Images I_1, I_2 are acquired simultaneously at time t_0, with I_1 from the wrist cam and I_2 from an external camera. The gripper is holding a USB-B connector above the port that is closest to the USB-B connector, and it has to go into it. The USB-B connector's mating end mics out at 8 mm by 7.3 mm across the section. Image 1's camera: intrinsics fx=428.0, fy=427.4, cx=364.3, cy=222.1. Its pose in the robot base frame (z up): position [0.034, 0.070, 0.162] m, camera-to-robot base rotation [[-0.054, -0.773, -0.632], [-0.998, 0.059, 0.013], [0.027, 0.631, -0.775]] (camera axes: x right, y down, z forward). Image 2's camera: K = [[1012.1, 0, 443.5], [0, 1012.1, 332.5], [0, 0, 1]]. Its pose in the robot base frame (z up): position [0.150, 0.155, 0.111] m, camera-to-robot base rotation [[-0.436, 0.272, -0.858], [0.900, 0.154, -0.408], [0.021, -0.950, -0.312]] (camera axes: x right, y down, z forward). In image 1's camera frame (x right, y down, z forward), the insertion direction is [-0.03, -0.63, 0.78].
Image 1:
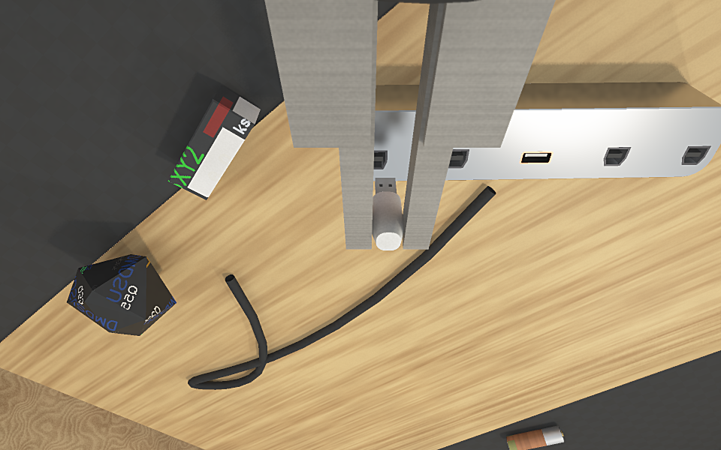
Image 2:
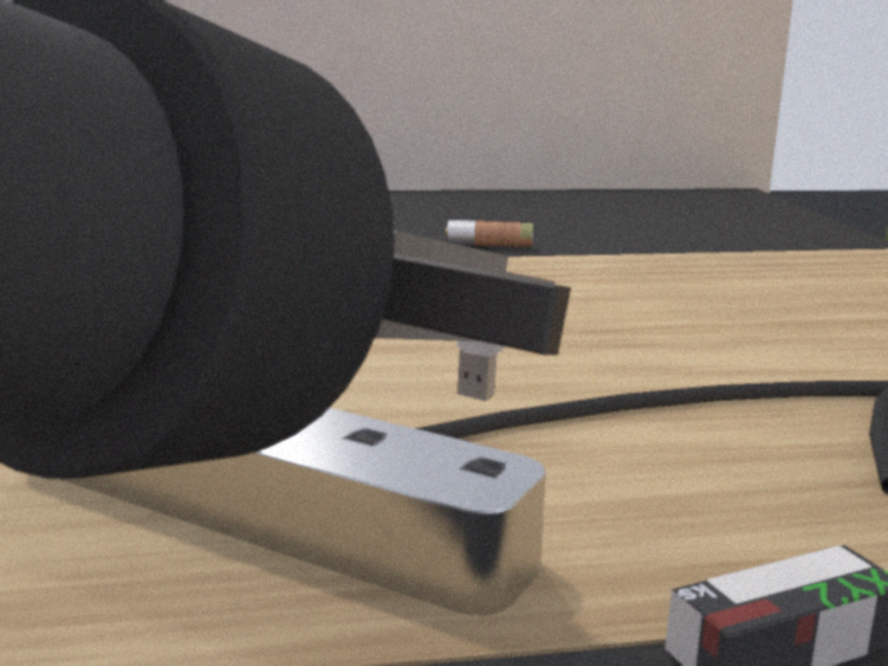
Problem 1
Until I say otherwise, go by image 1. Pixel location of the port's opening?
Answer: (375, 160)
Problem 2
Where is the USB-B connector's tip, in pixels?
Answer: (384, 184)
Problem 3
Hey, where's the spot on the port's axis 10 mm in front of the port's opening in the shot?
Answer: (376, 172)
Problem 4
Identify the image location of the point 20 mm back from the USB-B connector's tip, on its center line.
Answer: (386, 215)
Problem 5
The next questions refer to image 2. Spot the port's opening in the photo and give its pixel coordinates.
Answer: (485, 466)
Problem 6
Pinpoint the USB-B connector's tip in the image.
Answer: (478, 393)
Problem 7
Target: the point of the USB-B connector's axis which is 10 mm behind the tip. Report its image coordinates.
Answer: (480, 355)
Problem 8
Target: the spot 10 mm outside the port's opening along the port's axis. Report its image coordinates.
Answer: (486, 430)
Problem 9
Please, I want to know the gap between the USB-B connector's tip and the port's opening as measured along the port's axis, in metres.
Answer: 0.0189
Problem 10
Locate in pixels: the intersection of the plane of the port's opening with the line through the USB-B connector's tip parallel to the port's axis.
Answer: (475, 463)
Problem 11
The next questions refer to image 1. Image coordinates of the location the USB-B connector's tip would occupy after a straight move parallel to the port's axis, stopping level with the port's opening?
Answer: (382, 160)
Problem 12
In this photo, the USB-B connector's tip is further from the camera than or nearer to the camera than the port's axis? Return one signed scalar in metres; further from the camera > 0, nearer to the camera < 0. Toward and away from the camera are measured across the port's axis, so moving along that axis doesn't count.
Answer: +0.0005
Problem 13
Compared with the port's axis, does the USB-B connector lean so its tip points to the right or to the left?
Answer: Right
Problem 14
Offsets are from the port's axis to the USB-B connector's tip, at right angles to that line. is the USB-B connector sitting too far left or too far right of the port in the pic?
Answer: too far right
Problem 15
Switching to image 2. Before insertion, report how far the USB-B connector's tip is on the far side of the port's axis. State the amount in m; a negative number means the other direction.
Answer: +0.0014
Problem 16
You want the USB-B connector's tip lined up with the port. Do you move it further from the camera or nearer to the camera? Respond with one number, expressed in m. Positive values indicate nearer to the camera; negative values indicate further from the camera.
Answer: +0.0014
